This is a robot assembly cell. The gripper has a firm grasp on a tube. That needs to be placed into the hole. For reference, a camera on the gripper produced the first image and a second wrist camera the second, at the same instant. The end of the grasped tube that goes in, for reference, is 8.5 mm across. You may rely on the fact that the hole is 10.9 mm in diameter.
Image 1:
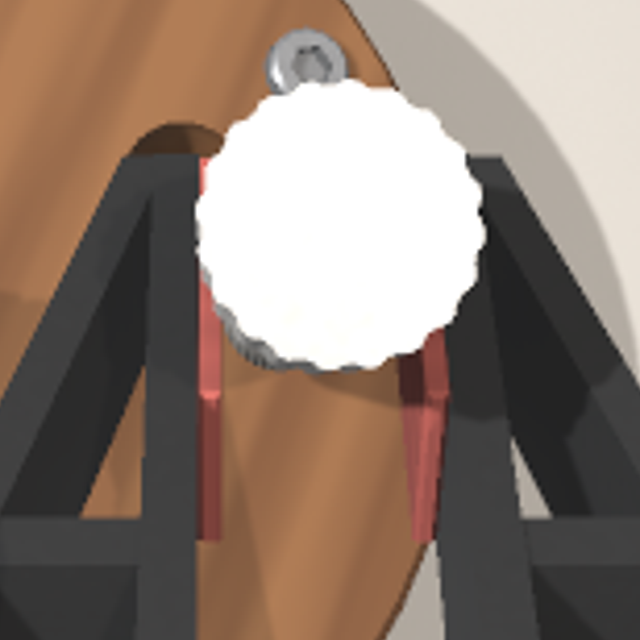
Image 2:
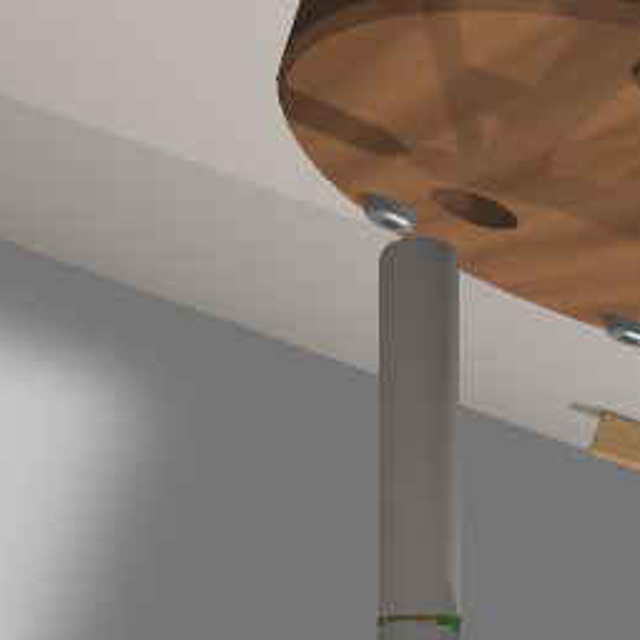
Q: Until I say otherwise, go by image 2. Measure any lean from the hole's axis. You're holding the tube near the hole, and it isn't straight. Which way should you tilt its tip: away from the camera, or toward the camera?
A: toward
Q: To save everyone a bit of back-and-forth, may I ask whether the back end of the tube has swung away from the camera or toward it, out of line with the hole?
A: Toward
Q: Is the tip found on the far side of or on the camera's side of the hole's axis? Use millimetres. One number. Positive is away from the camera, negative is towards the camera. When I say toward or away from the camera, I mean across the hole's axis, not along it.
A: -11
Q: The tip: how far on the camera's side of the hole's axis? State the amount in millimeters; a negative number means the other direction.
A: 11
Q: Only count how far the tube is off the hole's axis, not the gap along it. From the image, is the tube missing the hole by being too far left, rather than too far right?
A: Yes
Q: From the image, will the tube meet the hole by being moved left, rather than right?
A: No
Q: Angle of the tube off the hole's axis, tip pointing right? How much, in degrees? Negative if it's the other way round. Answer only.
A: -19
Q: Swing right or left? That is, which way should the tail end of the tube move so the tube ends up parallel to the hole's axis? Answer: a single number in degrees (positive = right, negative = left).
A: -19
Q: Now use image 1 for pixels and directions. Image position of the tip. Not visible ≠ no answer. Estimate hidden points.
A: [280, 311]
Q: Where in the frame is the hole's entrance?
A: [187, 190]
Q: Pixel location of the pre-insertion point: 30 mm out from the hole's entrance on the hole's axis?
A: [332, 80]
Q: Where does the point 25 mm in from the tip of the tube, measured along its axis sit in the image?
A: [291, 294]
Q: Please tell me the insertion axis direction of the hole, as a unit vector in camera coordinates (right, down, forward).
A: [-0.33, 0.34, 0.88]
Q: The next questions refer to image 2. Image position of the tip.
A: [418, 252]
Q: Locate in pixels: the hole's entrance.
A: [473, 209]
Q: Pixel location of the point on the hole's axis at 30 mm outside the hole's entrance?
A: [388, 455]
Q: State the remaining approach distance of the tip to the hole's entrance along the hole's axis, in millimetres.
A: 9 mm
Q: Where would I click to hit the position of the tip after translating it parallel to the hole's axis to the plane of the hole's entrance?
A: [448, 165]
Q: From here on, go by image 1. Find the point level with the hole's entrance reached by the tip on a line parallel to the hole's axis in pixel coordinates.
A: [236, 334]
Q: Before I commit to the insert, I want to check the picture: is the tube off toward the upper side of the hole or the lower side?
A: It's off toward the lower side in the picture.
